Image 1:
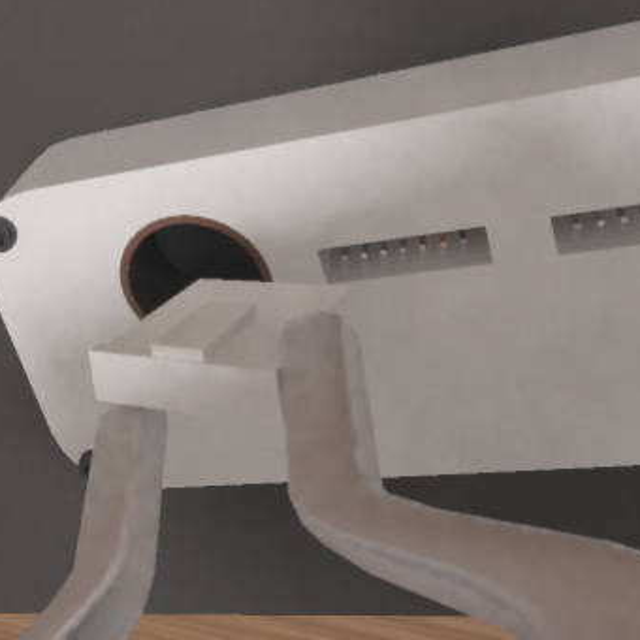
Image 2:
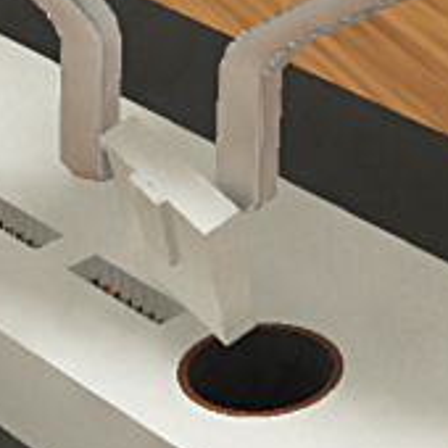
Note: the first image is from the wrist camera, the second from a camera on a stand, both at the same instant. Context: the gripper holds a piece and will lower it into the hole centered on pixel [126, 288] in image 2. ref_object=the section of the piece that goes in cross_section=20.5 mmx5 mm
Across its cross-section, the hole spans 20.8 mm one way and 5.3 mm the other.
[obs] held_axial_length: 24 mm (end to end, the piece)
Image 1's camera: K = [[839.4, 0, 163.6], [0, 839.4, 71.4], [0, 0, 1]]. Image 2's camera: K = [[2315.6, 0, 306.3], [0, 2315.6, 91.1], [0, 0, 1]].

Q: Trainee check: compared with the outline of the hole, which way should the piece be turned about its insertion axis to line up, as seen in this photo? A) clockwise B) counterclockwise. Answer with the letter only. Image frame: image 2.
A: B
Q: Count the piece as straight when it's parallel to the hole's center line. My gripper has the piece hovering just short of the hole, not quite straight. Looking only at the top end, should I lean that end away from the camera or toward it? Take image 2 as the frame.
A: Away from the camera.
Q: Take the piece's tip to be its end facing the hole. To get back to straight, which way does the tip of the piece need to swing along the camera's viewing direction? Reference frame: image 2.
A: Toward the camera
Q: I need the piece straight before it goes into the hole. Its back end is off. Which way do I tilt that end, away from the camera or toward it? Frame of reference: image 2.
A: Away from the camera.
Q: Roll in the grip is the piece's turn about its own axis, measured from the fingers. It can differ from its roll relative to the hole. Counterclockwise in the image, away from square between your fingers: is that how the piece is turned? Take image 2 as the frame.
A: No
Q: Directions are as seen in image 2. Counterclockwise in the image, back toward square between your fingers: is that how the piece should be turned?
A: Yes
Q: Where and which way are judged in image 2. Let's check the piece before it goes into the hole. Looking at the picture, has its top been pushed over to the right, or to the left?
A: Left
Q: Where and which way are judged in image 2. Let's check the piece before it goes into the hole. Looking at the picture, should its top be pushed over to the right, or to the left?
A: Right
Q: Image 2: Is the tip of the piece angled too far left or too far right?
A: Too far right
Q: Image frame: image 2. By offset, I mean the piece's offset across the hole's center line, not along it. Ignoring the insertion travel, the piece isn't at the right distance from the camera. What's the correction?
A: Move it farther from the camera.
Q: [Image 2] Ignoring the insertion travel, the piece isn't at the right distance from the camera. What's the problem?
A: It's too close to the camera.
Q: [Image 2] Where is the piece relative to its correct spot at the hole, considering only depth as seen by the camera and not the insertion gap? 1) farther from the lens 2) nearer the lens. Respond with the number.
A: 2
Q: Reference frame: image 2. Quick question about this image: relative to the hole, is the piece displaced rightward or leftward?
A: It's displaced rightward.
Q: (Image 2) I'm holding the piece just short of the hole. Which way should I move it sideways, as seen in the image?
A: Left.
